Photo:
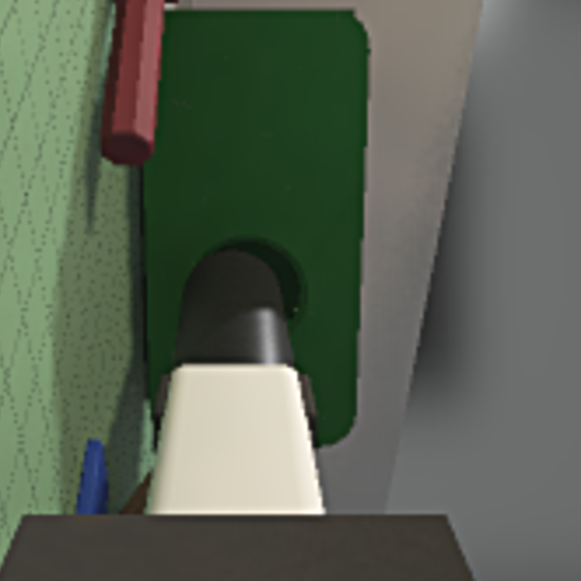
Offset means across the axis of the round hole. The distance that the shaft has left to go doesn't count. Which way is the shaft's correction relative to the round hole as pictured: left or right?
Right
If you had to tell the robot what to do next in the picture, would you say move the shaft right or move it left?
I'd say move it right.
